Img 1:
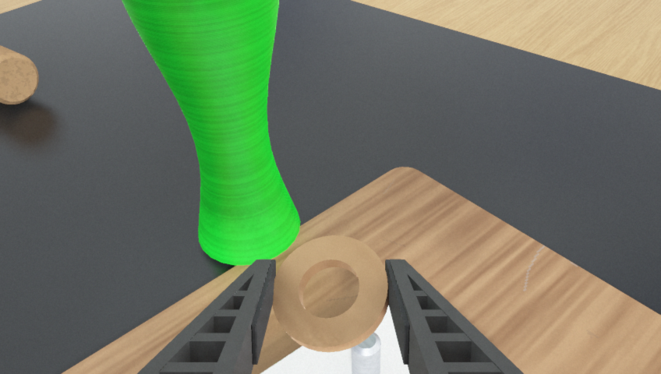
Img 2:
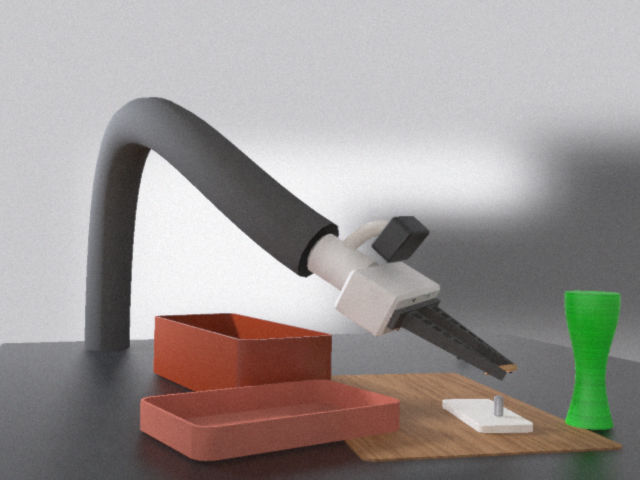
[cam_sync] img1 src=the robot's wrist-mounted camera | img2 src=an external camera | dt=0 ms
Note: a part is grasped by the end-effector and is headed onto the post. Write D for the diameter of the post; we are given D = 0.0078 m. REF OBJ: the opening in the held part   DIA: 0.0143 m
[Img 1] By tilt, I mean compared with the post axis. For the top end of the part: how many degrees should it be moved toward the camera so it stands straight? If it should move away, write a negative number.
-16°
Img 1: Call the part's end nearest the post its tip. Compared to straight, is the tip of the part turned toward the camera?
No
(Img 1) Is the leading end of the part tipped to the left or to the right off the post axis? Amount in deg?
right, 10°
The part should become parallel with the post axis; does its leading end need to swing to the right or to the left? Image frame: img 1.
left
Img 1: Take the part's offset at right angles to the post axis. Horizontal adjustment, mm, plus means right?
8 mm
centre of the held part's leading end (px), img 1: [332, 294]
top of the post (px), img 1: [365, 339]
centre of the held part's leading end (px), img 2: [501, 372]
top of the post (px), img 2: [498, 396]
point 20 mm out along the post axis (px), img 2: [499, 372]
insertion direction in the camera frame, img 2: [-0.02, 1.00, 0.01]
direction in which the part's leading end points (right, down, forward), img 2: [0.14, 0.95, -0.27]
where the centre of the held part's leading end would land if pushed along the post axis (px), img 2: [500, 394]
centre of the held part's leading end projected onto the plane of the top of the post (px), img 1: [335, 341]
